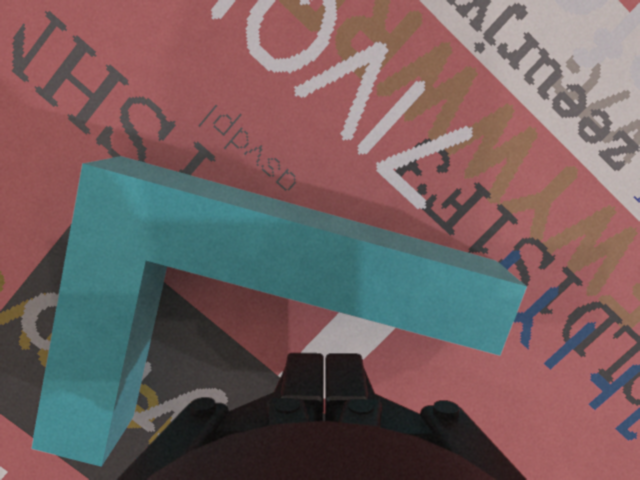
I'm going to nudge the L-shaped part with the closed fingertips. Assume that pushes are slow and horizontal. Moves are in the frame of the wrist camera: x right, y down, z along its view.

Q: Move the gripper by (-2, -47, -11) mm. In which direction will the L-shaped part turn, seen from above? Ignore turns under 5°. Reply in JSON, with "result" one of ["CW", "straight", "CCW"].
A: {"result": "CCW"}

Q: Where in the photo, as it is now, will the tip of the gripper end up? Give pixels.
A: (315, 185)

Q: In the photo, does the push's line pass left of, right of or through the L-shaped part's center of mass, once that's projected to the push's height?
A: Right of it
